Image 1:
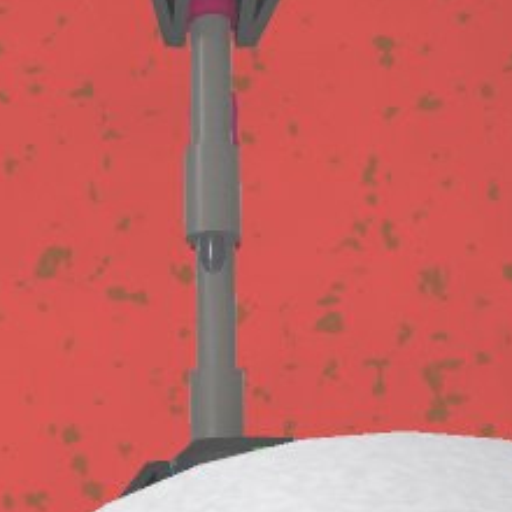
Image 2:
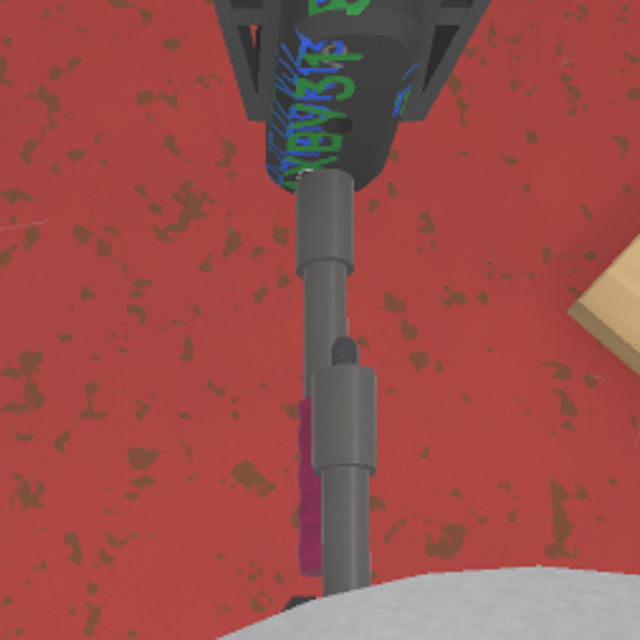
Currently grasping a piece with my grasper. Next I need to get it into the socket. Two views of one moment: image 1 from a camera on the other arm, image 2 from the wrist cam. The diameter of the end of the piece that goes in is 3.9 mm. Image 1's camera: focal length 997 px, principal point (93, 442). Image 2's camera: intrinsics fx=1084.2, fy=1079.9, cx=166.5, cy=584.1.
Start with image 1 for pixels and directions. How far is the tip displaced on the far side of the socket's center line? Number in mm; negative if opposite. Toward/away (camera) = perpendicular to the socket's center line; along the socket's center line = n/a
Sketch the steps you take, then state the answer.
Image 1: tip at (213, 271), socket at (230, 449)
Image 2: tip at (343, 339), socket at (337, 126)
Let g be the gap along the axis, d the offset away from image 1's camera, and s the offset to the right in image 1
s ≈ -2.2 mm
In image 1 it looks 26.1 mm out along the axis: 1.0 g - 0.08 d = 26.1
In image 2 it looks 26.1 mm out along the axis: 0.86 g + 0.5 d - 0.13 s = 26.1
Solving: g = 26.6 mm, d = 5.9 mm
Answer: 5.9
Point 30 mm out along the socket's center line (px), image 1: (228, 236)
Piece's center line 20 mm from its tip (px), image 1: (211, 138)
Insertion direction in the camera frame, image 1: [0.00, 1.00, -0.09]
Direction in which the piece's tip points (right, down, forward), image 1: [0.00, 1.00, -0.09]
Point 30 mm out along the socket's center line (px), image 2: (339, 346)
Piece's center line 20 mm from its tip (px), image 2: (345, 487)
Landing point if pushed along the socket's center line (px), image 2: (342, 151)
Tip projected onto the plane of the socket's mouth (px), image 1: (215, 453)
